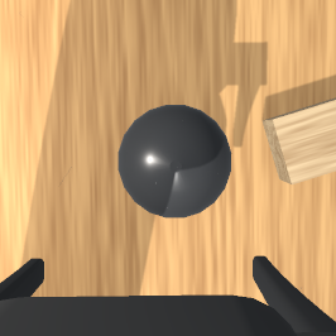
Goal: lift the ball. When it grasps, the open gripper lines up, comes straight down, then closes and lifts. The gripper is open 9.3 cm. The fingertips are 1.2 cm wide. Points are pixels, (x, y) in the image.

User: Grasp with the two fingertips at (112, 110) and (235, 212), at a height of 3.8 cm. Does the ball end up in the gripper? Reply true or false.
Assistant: true
